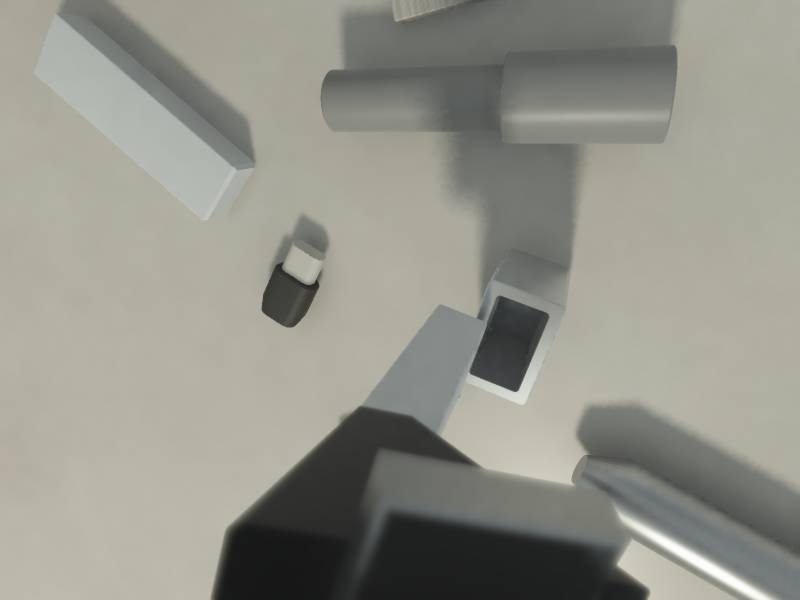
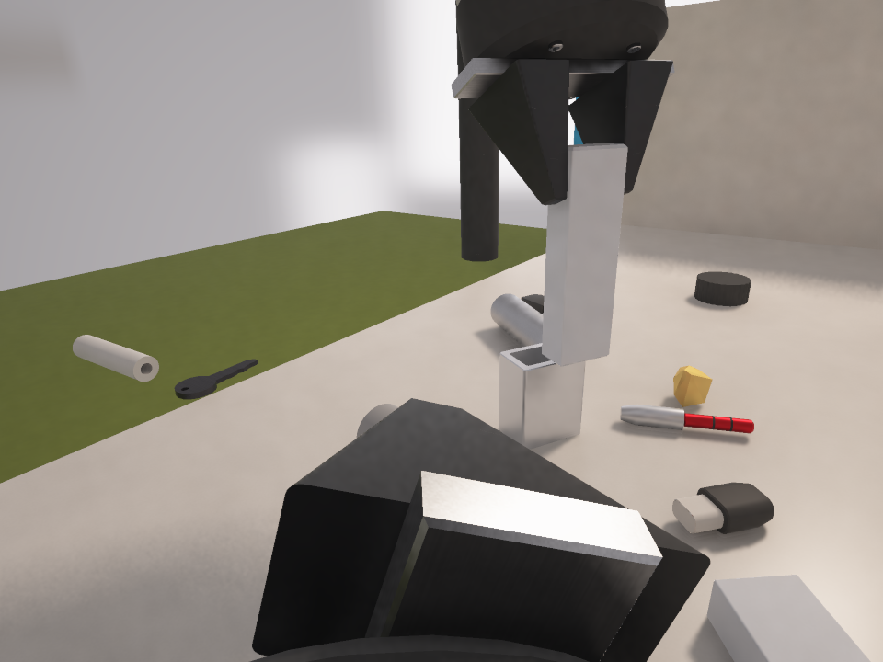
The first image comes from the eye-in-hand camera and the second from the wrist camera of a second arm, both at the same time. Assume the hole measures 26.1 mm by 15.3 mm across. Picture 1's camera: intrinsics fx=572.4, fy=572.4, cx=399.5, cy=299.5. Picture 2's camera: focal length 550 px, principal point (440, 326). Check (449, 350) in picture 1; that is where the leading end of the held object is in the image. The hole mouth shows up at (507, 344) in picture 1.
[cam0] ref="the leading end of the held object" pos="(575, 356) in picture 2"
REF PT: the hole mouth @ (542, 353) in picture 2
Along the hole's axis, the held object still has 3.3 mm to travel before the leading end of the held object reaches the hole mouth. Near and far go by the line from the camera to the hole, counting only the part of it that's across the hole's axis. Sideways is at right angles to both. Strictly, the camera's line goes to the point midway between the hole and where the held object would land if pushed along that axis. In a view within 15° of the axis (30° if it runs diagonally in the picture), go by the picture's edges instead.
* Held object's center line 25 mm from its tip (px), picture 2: (578, 301)
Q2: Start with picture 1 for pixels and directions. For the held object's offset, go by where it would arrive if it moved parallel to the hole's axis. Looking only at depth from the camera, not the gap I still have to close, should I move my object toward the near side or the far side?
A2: Toward the near side.
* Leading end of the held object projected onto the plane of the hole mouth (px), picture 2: (574, 363)
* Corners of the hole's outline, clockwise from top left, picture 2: (508, 353), (556, 342), (576, 354), (527, 366)
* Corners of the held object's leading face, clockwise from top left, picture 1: (442, 306), (484, 323), (457, 392), (417, 375)
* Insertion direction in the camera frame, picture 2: [0.03, 0.93, 0.36]
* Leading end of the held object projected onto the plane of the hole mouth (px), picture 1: (452, 345)
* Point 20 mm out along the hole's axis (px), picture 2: (544, 312)
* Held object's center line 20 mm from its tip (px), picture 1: (432, 380)
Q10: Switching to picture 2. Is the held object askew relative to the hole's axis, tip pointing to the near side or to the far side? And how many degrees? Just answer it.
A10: 0°
